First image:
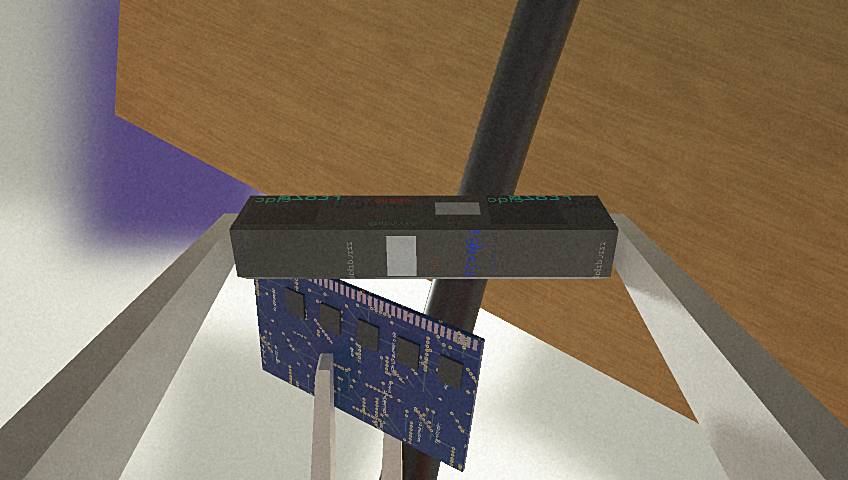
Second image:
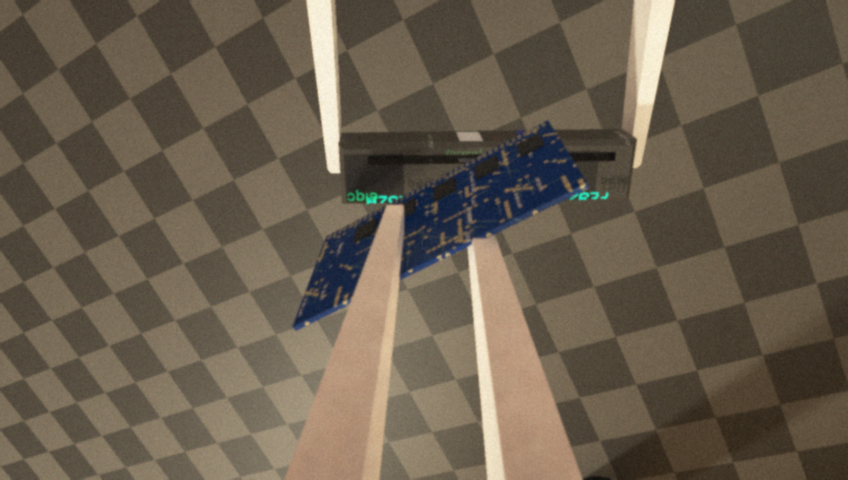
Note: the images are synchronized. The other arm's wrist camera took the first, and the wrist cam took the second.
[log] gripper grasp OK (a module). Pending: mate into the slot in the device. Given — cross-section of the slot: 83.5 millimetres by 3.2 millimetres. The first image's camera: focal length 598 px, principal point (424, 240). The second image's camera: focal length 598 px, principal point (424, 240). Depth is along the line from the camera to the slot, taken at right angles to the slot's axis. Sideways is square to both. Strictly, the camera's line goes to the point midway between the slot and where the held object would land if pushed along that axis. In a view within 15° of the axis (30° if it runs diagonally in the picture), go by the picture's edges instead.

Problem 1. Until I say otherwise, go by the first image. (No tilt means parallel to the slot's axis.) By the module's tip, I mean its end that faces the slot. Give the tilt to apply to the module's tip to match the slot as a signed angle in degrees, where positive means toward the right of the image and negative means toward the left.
-4°
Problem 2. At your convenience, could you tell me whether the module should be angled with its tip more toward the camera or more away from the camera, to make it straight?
Away
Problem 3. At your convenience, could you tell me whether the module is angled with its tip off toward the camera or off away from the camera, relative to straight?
Toward
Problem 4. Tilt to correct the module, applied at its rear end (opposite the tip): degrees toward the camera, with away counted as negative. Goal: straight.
3°
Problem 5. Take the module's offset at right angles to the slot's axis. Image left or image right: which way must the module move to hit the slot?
Image right
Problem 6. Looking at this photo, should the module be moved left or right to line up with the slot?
It should be moved right.
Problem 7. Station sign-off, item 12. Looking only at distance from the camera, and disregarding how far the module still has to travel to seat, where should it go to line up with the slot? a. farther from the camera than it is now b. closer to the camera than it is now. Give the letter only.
b
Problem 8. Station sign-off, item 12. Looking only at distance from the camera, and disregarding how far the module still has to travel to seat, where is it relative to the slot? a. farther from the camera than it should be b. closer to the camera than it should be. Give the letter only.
a
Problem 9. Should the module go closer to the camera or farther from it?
Closer
